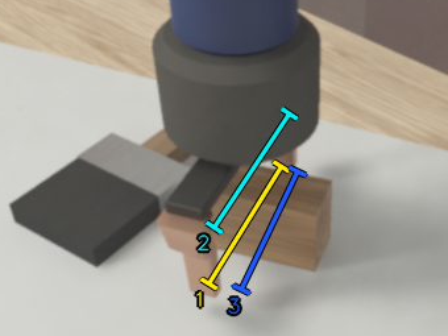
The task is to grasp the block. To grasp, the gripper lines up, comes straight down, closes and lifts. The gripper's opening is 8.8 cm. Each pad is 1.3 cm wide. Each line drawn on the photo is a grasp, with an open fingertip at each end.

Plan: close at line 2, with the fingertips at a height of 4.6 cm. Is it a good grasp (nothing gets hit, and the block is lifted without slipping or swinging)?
No
